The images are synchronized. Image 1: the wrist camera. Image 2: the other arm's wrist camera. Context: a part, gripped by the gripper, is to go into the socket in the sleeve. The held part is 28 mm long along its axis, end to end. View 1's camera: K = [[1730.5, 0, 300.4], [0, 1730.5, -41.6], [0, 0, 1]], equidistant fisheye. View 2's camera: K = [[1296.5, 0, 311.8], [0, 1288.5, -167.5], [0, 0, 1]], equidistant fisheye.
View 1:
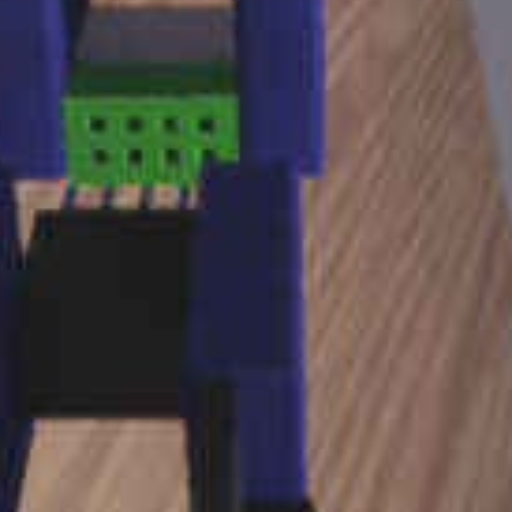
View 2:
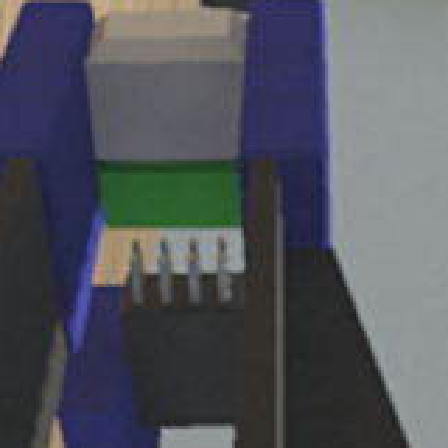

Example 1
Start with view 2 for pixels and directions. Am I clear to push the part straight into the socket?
Not yet. Shift the part 1.1 mm right and 2.5 mm to the near side. Then slide it straight in.
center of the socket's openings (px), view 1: (151, 141)
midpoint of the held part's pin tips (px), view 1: (129, 206)
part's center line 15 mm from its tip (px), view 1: (116, 293)
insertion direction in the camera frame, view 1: [0.01, -0.37, 0.93]
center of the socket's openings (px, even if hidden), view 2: (182, 203)
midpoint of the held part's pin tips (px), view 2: (177, 248)
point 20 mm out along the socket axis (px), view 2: (194, 330)
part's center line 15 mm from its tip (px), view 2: (189, 338)
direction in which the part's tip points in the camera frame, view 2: [-0.04, -0.94, -0.35]
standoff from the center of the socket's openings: 8.5 mm
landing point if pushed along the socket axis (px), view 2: (172, 192)
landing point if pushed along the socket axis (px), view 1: (138, 163)
